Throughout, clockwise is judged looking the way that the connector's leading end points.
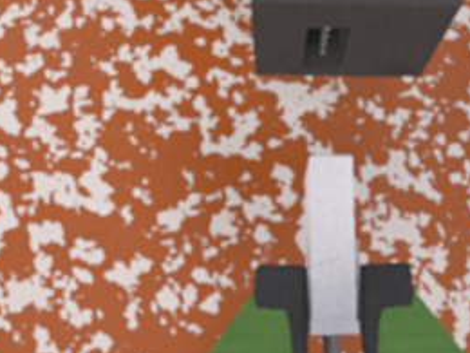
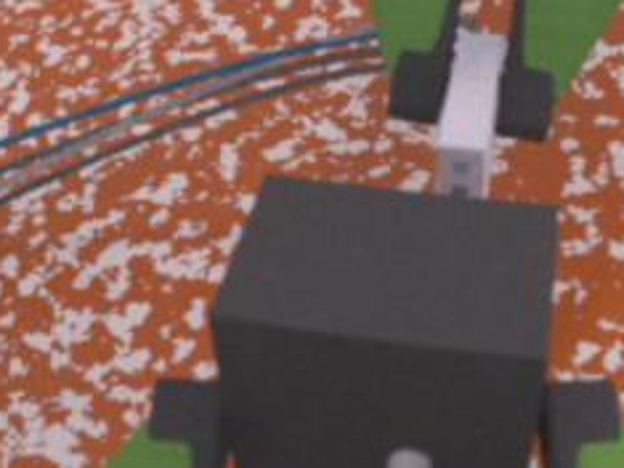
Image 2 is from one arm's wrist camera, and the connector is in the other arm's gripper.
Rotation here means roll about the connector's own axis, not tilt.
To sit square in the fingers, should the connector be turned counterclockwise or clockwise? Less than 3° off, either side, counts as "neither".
Counterclockwise
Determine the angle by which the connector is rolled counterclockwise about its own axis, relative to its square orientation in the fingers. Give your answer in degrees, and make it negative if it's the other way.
-4
